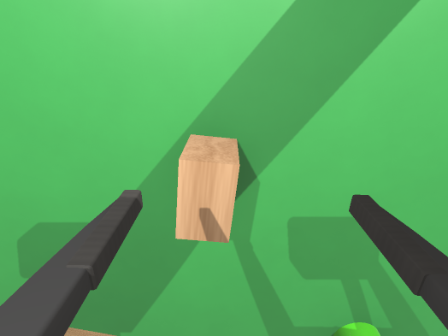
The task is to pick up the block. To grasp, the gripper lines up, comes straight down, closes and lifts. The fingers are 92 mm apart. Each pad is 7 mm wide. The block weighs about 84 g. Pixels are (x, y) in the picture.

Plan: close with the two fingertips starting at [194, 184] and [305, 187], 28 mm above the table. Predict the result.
A finger hits the block on the way in.
